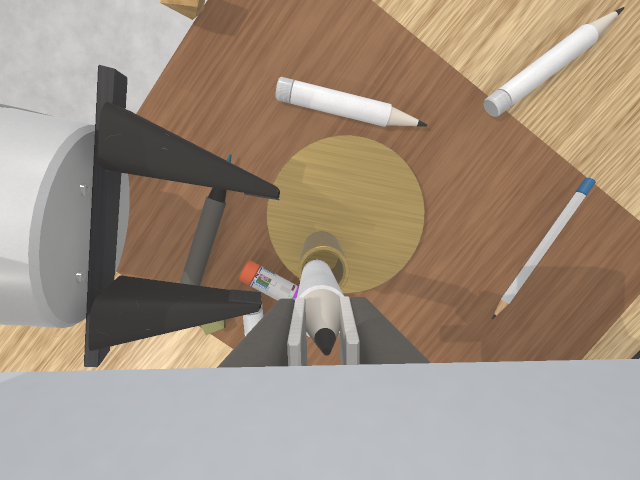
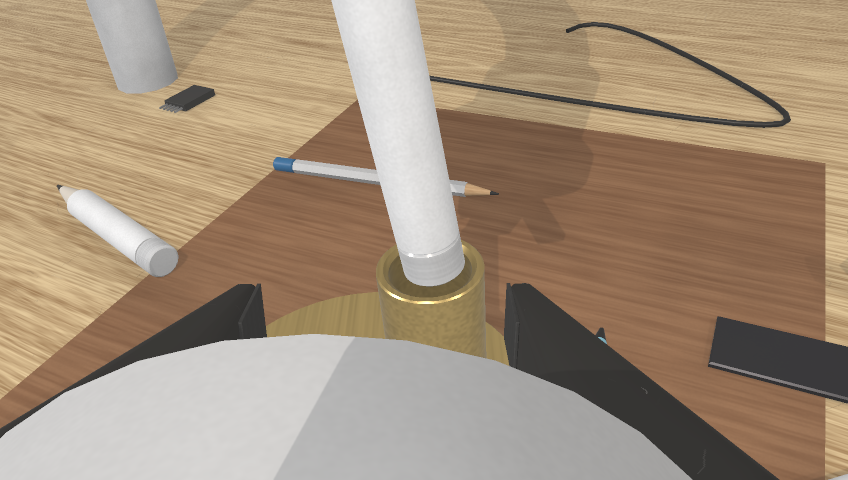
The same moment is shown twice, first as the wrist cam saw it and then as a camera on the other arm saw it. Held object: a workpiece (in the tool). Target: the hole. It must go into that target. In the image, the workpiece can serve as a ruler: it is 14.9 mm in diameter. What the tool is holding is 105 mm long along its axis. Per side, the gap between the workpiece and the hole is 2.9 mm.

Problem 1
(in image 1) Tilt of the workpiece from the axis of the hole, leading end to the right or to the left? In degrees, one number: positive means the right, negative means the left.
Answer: -1
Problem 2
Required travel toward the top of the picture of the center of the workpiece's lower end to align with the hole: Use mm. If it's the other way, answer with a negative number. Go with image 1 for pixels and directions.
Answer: +1
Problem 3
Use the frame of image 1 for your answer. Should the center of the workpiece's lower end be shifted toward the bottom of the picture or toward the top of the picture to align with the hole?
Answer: Up
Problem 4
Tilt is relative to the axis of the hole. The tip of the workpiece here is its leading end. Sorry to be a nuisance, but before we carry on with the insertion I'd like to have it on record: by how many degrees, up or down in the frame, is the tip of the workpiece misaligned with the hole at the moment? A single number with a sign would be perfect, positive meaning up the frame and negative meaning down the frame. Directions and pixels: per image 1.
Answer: -6°
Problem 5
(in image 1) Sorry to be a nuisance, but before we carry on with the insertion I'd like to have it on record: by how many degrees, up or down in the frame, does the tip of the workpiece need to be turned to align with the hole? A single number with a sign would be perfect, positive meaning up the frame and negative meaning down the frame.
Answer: +6°
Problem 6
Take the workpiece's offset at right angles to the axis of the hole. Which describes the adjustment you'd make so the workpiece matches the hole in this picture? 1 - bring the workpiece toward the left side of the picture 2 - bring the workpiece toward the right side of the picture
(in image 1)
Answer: 2
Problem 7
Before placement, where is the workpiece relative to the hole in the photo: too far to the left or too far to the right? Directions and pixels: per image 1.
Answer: It's too far to the left.
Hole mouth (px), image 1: (323, 271)
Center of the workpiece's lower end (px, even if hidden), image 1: (316, 273)
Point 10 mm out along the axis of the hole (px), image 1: (324, 276)
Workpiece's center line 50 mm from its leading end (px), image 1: (319, 292)
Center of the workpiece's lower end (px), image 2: (434, 268)
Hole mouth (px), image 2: (429, 266)
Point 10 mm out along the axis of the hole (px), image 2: (427, 233)
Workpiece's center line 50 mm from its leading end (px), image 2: (390, 75)
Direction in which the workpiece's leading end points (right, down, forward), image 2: [0.18, 0.78, 0.59]
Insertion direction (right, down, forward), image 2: [0.07, 0.80, 0.60]
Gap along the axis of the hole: 2 mm
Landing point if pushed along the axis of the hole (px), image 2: (435, 274)
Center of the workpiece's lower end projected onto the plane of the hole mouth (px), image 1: (316, 273)
